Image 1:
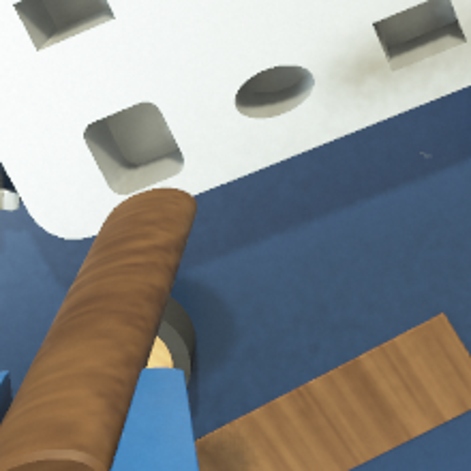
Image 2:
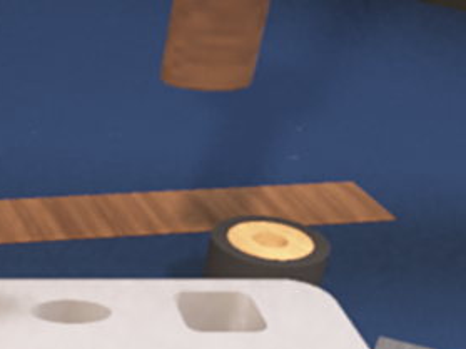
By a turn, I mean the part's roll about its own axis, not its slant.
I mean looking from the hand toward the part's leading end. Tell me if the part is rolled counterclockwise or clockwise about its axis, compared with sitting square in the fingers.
counterclockwise
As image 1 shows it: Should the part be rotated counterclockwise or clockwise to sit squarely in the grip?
clockwise
